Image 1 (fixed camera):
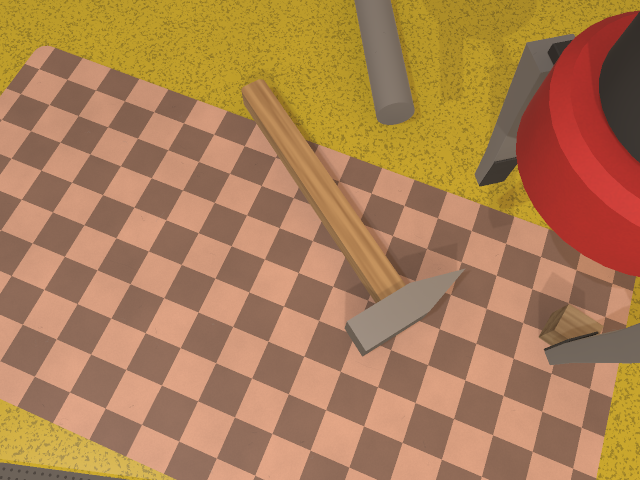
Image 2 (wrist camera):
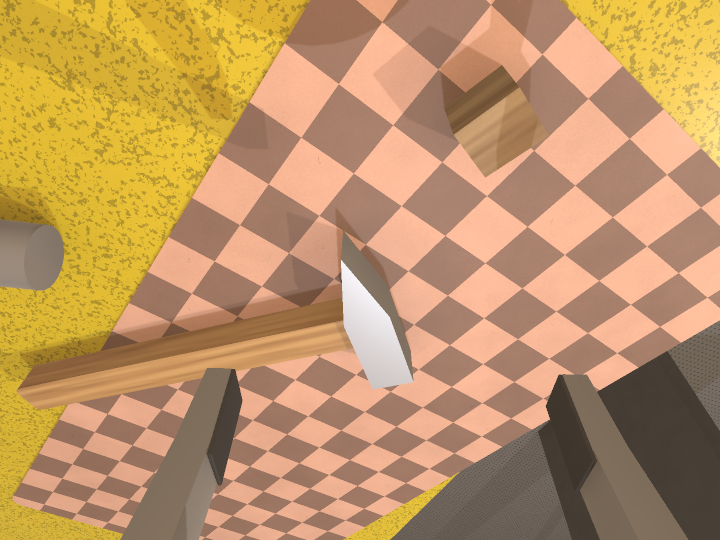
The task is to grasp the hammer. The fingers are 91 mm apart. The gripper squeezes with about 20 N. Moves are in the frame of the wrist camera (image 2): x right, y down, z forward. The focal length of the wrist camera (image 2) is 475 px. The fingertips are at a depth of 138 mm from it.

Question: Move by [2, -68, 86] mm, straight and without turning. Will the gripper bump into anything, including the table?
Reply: Yes.

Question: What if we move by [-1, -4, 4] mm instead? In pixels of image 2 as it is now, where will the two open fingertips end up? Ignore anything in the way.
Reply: [240, 367] and [543, 373]

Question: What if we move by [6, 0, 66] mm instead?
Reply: [293, 347] and [504, 351]
